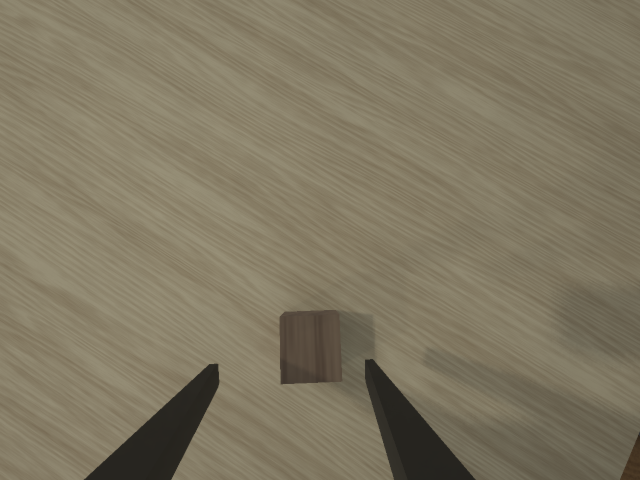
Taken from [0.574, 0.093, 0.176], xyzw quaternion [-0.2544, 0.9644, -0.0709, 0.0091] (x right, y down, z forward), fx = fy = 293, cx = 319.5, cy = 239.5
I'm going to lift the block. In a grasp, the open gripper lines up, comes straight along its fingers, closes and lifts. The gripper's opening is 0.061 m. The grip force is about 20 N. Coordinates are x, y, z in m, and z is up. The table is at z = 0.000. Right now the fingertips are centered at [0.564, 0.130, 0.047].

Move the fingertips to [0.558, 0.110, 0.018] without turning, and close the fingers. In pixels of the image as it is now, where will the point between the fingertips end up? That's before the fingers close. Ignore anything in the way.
[325, 325]

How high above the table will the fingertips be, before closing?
0.018 m

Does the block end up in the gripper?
Yes.

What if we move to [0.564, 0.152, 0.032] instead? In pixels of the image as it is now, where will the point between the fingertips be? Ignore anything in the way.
[270, 405]
